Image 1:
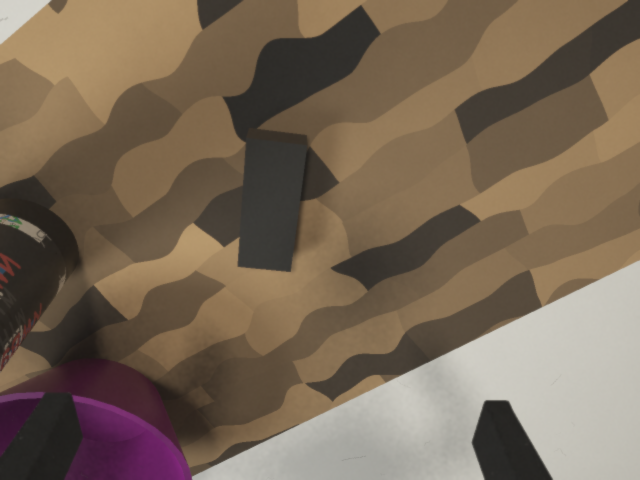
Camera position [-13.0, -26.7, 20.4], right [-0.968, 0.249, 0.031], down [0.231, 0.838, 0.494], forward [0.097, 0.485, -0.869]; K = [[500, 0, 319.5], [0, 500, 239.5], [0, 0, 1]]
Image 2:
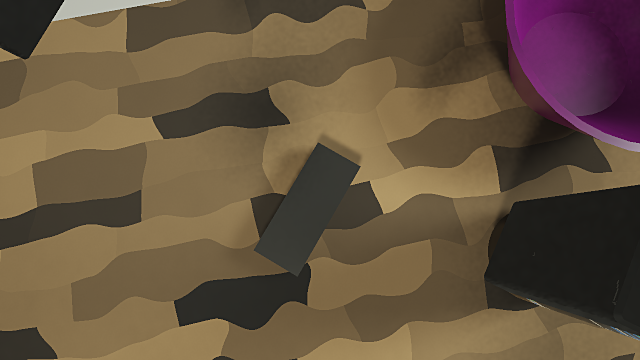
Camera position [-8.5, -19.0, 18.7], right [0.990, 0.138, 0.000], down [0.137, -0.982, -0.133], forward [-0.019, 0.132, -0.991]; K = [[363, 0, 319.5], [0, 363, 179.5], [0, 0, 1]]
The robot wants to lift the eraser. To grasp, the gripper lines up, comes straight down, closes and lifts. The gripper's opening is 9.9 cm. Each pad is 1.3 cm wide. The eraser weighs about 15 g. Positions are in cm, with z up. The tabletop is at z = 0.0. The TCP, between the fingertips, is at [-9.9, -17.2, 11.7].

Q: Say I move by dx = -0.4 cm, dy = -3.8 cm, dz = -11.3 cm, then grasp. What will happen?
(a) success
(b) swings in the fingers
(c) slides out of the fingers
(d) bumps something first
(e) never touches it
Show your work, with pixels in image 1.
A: Open fingertips: [151, 126] and [395, 137]
Their height above the table: 0.5 cm
Way in: clear.
The fingers overlap it by 0.9 cm from their tips.
Width at the pads: 2.3 cm
Once gripped, the pads press on it head-on.
Weight: about 15 g
Center of mass: [270, 203], 2.9 cm horizontally from the middle of where it's gripped
The pads can hold that.
Answer: a
